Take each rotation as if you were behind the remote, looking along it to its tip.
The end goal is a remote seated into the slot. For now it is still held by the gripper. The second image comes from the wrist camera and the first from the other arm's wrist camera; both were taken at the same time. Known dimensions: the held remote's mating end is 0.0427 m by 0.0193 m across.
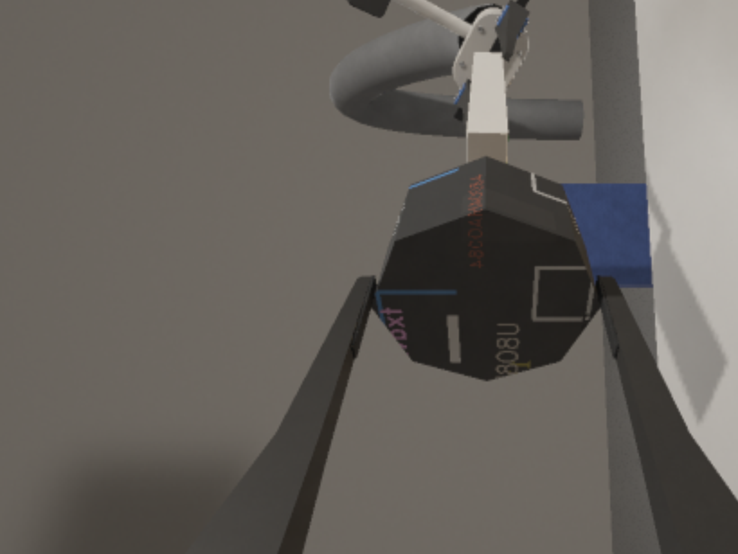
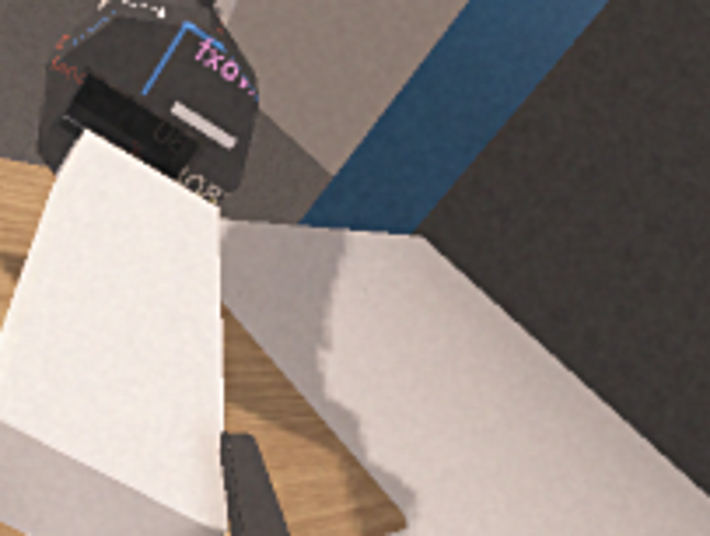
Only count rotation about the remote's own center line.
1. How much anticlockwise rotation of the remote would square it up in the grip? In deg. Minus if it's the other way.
29.7
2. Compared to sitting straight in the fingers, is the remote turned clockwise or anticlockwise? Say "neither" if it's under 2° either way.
Clockwise
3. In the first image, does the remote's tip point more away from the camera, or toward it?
Toward
